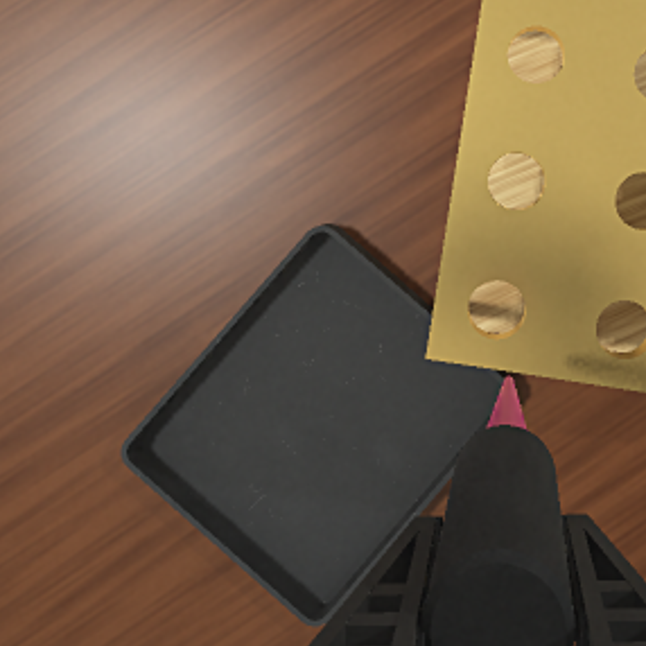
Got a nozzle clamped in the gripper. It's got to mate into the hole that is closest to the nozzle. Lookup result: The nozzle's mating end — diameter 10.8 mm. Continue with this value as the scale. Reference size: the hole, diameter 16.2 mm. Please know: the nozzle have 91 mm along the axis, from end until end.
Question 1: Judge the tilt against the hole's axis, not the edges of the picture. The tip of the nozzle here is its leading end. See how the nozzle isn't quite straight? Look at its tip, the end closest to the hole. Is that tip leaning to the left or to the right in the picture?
Right
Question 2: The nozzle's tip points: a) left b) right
b
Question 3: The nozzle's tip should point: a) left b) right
a
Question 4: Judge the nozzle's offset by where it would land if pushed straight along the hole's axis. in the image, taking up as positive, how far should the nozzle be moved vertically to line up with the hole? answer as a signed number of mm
+11 mm
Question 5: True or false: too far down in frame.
True
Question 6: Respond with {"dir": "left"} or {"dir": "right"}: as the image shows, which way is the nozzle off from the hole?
{"dir": "right"}
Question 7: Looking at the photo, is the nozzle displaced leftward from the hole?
No
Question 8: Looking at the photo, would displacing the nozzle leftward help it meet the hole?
Yes
